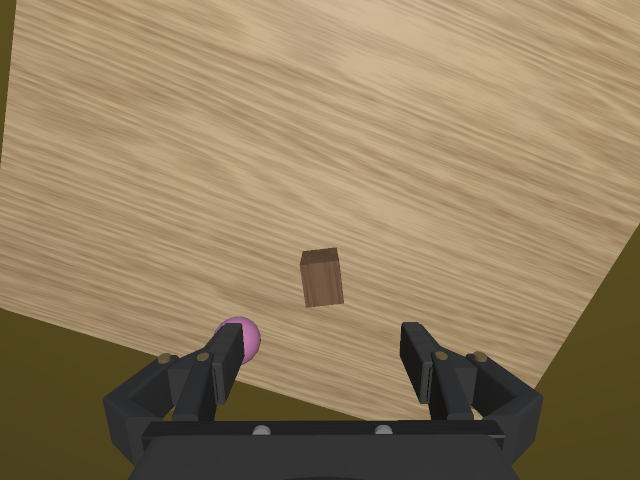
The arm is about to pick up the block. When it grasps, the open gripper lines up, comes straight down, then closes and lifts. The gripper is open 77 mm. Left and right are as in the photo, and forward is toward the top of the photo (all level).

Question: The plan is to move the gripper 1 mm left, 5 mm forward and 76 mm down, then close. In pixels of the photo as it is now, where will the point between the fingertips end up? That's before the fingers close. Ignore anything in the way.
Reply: (320, 275)

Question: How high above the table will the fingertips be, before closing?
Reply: 27 mm

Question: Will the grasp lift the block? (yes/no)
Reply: yes
